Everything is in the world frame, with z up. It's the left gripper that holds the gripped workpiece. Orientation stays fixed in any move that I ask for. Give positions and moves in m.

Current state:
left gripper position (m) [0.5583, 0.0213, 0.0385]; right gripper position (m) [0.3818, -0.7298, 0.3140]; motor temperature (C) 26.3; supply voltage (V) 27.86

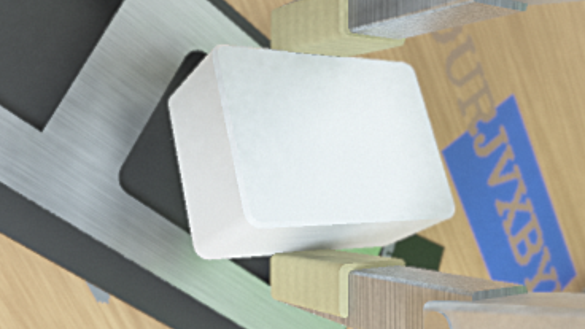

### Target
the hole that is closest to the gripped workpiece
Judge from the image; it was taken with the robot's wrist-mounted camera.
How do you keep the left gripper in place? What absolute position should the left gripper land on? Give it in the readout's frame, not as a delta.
[0.5583, 0.0213, 0.0385]
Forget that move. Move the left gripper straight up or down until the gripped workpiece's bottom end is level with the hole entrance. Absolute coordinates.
[0.5583, 0.0213, 0.0199]
